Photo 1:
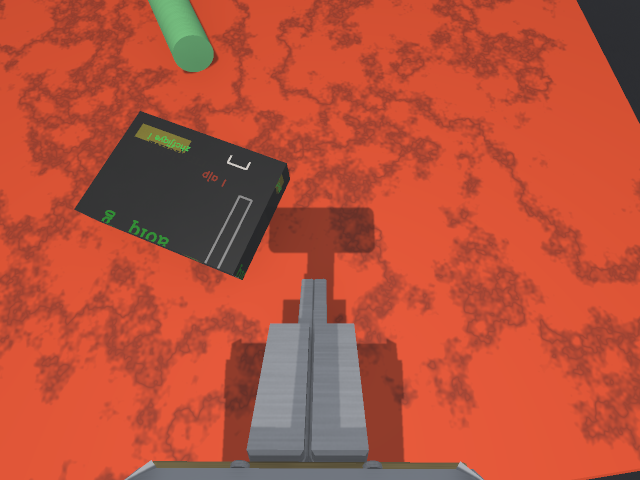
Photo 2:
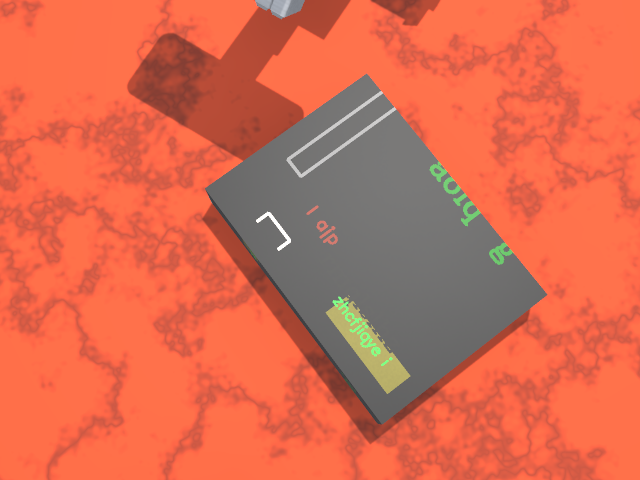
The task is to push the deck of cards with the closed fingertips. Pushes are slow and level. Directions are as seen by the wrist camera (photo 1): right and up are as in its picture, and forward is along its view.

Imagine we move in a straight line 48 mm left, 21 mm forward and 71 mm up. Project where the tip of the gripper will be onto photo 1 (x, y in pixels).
[234, 166]

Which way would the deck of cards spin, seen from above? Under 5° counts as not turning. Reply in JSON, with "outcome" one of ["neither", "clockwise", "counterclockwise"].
{"outcome": "counterclockwise"}

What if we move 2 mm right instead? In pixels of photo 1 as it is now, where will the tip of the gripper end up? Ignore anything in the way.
[317, 289]

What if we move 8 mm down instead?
[314, 304]
